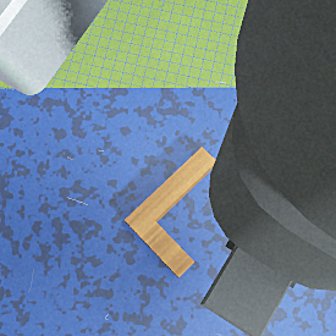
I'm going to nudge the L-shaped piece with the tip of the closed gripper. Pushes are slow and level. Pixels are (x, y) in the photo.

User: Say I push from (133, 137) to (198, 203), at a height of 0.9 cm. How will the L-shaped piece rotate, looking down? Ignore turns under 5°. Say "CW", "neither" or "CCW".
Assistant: CW
